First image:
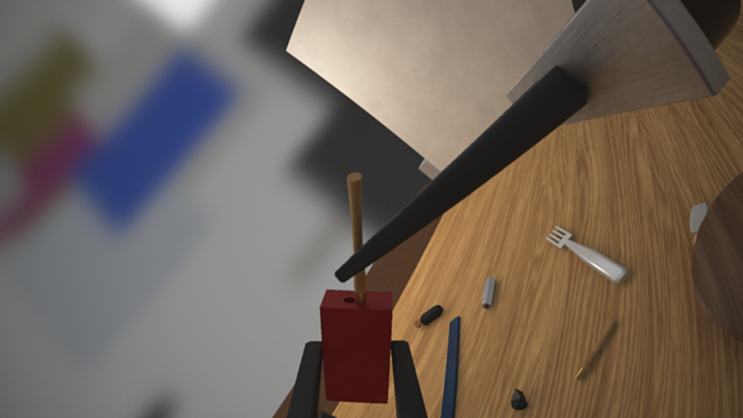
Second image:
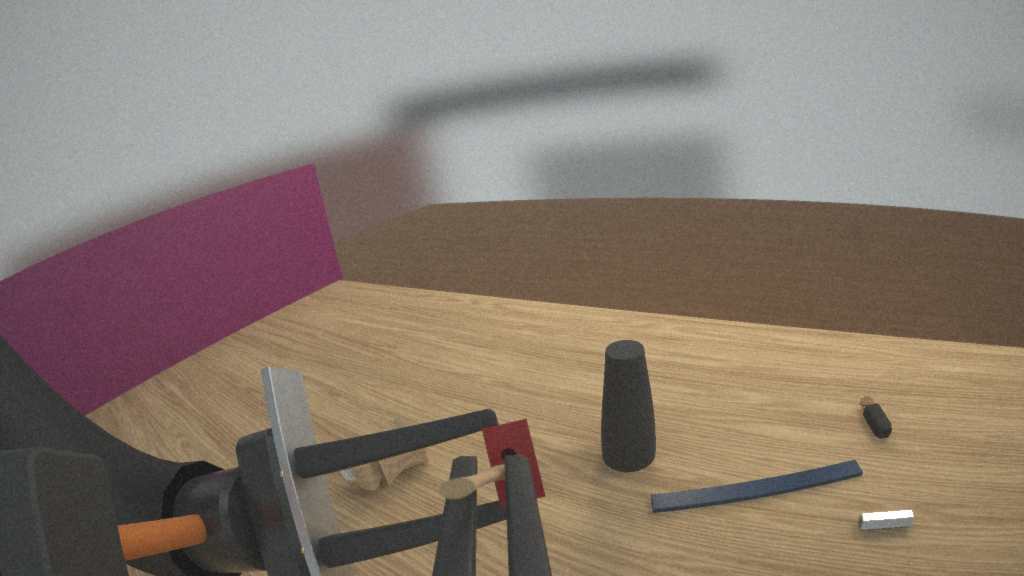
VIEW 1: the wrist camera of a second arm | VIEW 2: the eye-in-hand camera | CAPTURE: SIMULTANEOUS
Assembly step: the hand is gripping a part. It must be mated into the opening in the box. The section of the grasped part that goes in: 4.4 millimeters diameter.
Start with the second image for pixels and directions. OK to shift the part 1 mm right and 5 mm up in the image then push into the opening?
No. Swing the part's tail end 11 deg right, pivoting on its tip. Then make that move, and guide it straight in.

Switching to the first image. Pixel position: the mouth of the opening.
[350, 300]

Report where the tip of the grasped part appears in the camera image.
[361, 302]

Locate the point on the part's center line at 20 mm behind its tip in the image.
[358, 256]

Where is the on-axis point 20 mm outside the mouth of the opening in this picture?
[349, 250]

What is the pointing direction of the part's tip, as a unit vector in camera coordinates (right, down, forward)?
[0.03, 0.92, 0.40]

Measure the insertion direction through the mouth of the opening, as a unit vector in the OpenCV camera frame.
[-0.01, 0.97, 0.22]

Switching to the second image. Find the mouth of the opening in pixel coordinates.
[508, 455]

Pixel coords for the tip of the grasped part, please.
[504, 470]

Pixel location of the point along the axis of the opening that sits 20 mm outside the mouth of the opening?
[506, 459]

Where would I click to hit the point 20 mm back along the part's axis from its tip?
[488, 476]

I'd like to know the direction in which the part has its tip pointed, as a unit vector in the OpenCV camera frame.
[0.20, 0.29, 0.94]

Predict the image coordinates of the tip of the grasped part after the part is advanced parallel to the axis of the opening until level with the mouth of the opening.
[504, 470]

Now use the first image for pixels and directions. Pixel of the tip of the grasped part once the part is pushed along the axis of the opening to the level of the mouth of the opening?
[361, 303]

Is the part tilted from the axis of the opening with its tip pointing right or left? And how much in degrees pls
3 deg right

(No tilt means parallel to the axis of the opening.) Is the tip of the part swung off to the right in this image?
Yes.
